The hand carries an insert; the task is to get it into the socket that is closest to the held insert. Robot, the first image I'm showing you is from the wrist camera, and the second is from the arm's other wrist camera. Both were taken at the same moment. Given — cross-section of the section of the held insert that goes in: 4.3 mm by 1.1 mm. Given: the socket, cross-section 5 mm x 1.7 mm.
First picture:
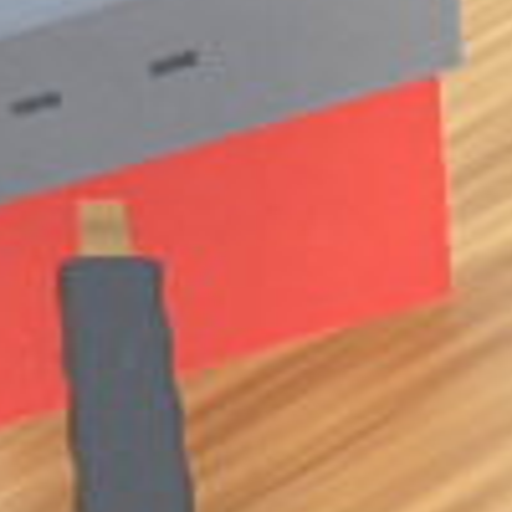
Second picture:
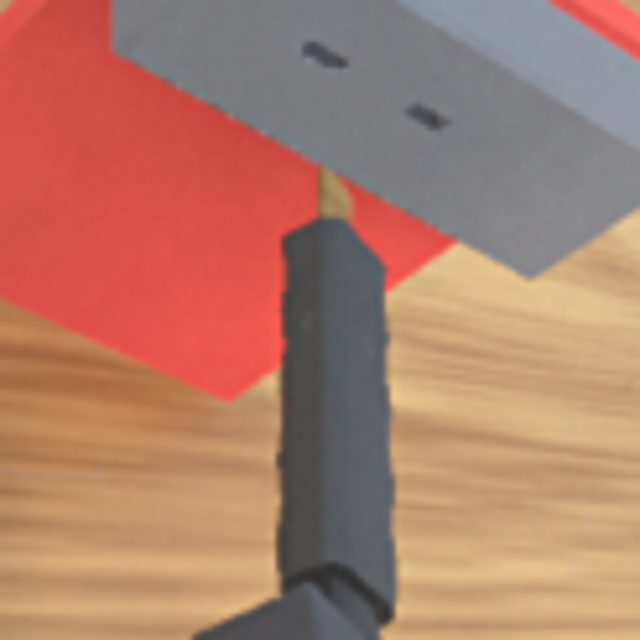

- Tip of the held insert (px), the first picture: [99, 203]
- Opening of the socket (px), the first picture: [36, 104]
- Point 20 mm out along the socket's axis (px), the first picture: [87, 259]
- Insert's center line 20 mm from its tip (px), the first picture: [119, 376]
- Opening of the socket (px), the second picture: [324, 57]
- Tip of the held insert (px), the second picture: [333, 182]
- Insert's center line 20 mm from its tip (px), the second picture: [334, 349]
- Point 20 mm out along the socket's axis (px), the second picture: [345, 229]
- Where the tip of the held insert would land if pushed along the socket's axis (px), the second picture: [322, 90]
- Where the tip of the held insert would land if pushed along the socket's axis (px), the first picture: [71, 120]
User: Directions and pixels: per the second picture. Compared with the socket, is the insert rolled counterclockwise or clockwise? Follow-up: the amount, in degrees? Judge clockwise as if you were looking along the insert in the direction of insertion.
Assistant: Hard to tell from this view: somewhere between 24° clockwise and 5° counterclockwise. I'd look again from closer, or from another side.
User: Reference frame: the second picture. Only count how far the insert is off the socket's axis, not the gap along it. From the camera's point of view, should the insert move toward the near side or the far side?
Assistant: Toward the near side.
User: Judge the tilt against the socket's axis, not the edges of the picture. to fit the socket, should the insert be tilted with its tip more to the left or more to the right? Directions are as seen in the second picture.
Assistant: left
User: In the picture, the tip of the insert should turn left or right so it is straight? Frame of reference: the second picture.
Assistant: left
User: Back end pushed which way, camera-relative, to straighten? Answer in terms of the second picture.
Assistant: Away from the camera.
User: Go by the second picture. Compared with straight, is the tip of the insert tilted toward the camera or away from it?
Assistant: The tip is tilted 8° away from the camera.
